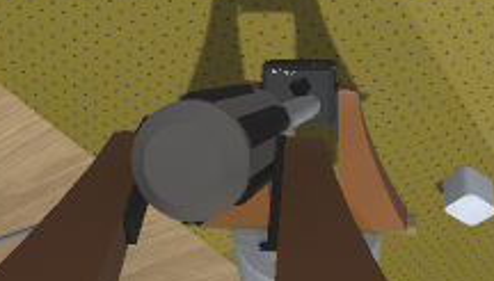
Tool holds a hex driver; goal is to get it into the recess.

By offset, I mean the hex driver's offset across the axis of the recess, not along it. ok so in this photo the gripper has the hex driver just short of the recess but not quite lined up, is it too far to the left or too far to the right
too far to the right

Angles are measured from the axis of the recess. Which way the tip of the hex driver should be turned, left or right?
It should be turned to the left.

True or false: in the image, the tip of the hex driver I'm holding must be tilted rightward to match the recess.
False

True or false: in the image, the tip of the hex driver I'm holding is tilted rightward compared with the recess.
True

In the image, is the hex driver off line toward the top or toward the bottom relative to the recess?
Toward the bottom

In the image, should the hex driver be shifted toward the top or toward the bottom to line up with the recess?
Toward the top

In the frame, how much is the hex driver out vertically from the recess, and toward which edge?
3.0 mm, toward the bottom edge

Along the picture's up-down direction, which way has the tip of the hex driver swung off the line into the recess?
Downward

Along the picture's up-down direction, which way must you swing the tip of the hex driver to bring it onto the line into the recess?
Upward

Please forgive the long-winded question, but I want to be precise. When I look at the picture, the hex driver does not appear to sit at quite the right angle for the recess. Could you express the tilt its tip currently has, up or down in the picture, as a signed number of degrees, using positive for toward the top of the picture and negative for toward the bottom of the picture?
-3°
